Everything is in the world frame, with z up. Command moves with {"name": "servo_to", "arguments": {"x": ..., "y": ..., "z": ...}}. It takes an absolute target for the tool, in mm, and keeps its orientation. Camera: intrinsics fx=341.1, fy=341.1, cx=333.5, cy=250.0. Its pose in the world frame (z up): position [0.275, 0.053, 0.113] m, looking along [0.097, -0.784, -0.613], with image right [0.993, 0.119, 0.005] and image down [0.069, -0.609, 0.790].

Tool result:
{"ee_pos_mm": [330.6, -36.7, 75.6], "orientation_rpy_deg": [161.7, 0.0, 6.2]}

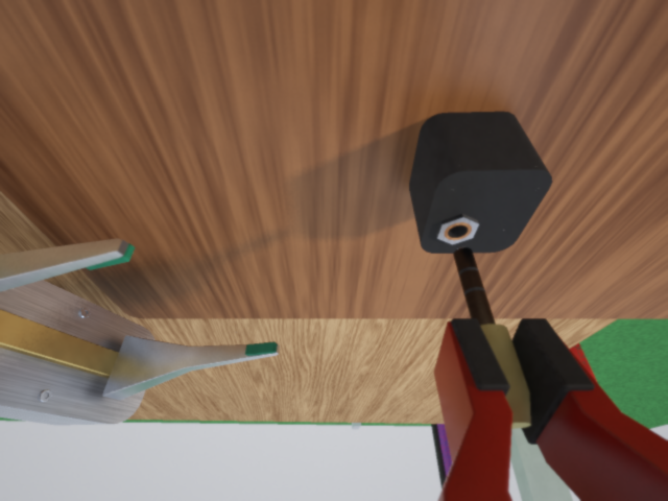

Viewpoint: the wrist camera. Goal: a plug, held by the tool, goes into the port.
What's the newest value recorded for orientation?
[161.7, 0.0, 6.2]
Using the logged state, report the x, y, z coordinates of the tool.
[330.6, -36.7, 75.6]
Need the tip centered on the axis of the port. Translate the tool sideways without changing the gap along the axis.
{"name": "servo_to", "arguments": {"x": 330.4, "y": -35.5, "z": 75.6}}
